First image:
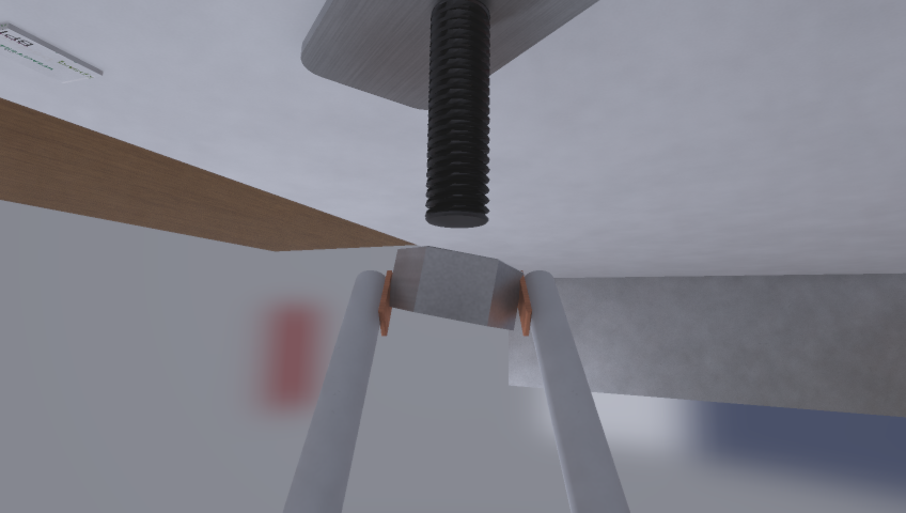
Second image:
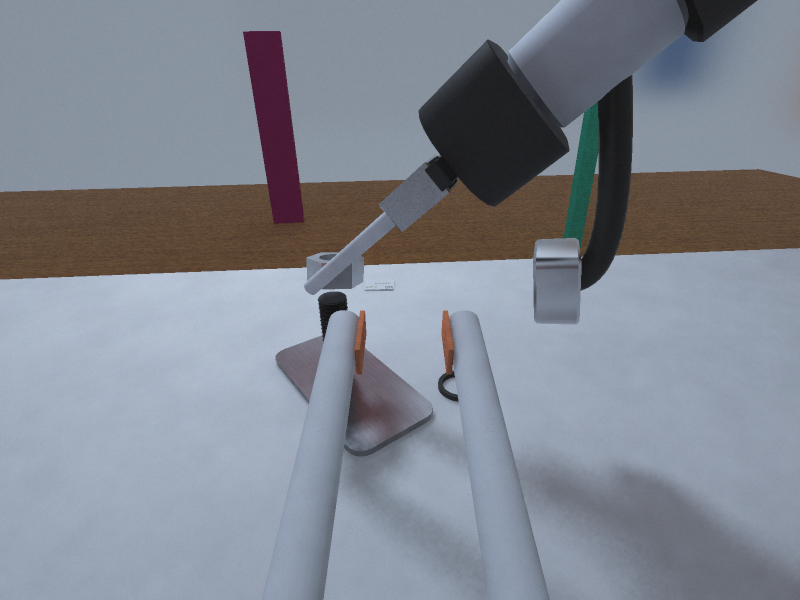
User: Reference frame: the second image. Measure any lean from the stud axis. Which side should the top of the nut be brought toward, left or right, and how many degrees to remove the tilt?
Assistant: Left, 4.6°

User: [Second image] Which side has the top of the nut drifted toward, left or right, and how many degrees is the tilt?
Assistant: Right, 4.6°

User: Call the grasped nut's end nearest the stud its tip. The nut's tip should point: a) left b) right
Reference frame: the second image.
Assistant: b

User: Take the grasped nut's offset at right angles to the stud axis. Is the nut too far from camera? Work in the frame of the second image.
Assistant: No

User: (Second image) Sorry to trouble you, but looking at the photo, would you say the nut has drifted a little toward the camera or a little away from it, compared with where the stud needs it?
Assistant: toward

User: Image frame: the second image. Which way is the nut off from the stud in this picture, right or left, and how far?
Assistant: Right, 3.4 mm

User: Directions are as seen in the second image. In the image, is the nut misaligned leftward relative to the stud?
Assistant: No

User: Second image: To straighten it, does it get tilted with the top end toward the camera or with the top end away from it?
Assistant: Top toward
